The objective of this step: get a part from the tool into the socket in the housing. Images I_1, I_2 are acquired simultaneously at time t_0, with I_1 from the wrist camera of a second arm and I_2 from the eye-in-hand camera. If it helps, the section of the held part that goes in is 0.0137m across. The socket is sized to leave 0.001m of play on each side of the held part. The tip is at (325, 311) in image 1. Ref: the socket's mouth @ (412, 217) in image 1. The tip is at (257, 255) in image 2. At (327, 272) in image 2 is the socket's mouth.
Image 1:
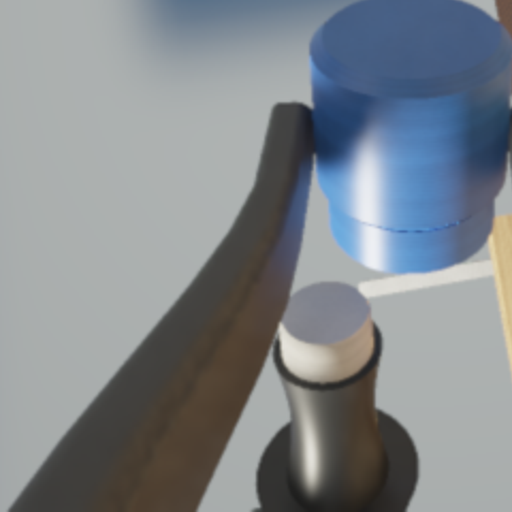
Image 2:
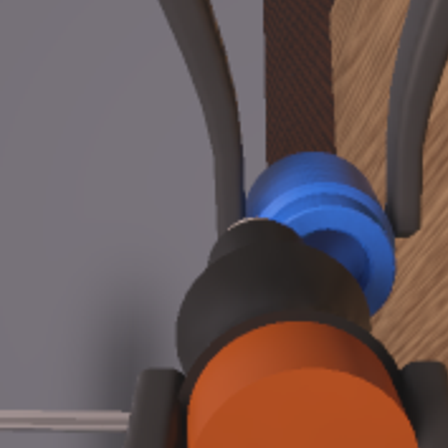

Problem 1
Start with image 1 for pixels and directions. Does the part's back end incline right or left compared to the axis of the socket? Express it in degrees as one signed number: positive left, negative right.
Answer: -1
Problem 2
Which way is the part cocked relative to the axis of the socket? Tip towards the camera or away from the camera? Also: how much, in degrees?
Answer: Away, 2°
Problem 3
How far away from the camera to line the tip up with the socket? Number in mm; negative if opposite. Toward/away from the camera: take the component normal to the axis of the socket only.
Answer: 7.3
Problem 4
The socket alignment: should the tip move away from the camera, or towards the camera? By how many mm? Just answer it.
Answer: Away, 7.3 mm
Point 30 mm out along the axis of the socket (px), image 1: (412, 359)
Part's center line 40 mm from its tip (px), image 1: (340, 496)
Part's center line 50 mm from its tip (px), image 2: (286, 388)
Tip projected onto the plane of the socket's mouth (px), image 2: (253, 233)
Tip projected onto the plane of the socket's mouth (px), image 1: (321, 255)
